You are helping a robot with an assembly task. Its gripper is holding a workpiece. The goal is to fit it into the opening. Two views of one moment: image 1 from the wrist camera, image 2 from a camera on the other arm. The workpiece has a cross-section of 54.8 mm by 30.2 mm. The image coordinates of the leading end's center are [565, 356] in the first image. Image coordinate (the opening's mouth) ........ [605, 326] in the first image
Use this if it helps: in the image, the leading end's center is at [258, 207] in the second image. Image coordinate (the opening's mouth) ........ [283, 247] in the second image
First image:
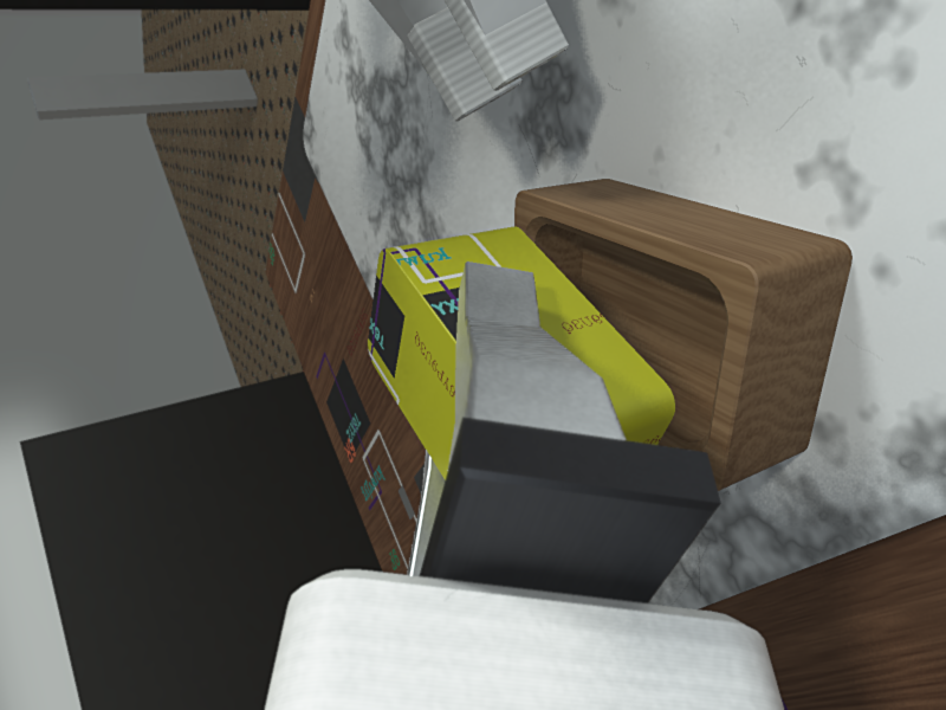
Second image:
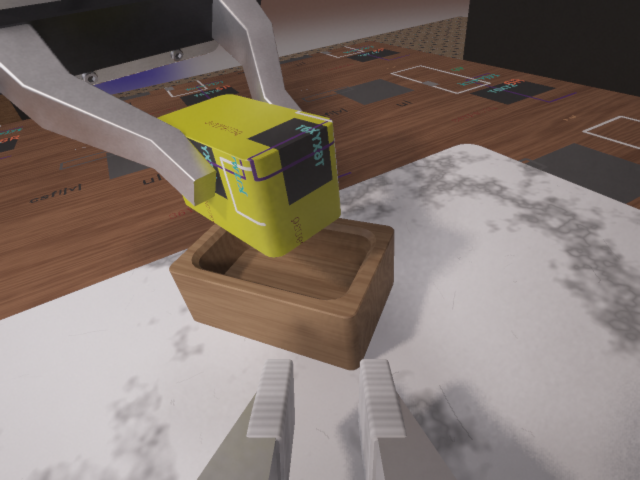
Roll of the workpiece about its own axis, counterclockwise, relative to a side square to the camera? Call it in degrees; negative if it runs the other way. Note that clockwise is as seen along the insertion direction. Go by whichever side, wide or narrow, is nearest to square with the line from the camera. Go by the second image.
30
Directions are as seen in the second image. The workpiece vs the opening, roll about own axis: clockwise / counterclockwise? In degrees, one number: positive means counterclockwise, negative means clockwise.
-21
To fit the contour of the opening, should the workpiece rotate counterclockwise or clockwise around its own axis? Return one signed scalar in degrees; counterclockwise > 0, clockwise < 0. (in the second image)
21
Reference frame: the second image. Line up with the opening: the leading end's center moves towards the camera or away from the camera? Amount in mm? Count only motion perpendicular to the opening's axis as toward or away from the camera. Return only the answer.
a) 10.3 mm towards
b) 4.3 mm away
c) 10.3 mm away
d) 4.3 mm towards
d
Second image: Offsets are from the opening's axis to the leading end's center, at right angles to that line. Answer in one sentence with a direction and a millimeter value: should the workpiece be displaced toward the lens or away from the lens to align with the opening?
It should be displaced 4.3 mm toward the lens.
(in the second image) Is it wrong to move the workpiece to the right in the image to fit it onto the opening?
No
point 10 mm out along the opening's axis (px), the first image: [569, 336]
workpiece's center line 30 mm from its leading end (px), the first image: [436, 393]
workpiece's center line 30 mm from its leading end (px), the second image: [236, 121]
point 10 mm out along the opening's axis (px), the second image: [278, 225]
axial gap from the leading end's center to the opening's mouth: 16.4 mm
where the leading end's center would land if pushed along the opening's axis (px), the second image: [268, 244]
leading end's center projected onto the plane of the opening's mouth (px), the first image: [625, 338]
